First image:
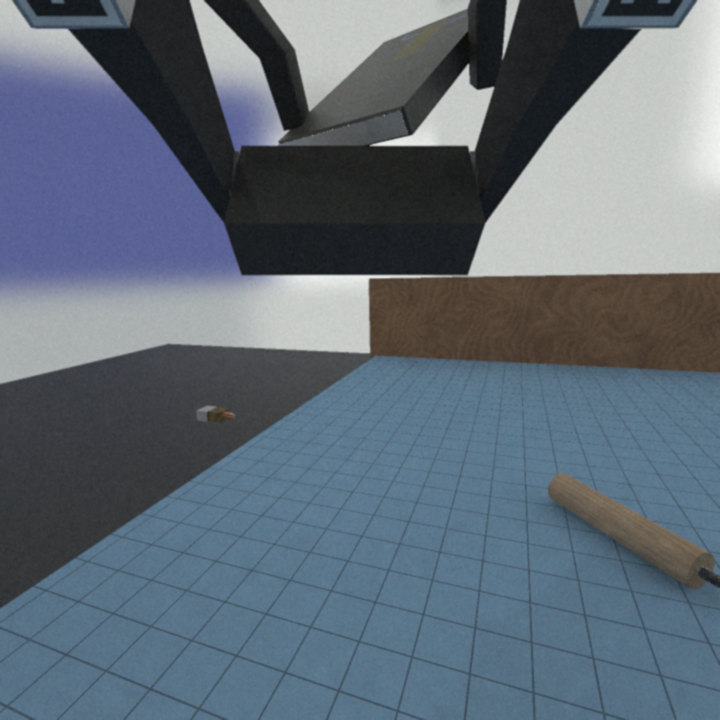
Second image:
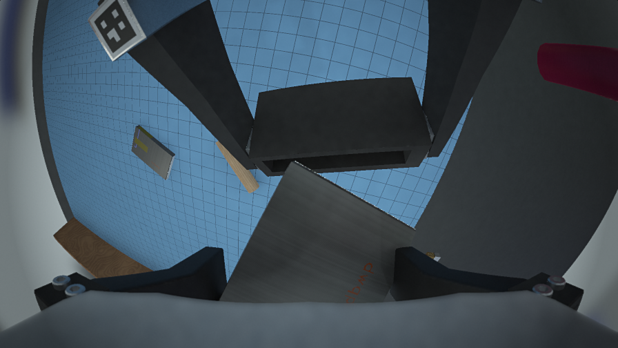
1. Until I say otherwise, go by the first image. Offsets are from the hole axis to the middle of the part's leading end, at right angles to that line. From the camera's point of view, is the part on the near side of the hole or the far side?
The near side.
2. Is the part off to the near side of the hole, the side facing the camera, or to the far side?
near
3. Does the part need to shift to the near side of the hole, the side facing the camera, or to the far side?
far
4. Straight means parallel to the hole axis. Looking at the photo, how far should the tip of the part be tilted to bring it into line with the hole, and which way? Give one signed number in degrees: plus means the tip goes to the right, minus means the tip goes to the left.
27°
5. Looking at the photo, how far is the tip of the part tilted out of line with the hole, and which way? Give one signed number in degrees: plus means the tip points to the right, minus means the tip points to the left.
-27°
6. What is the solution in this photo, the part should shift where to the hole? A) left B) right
B
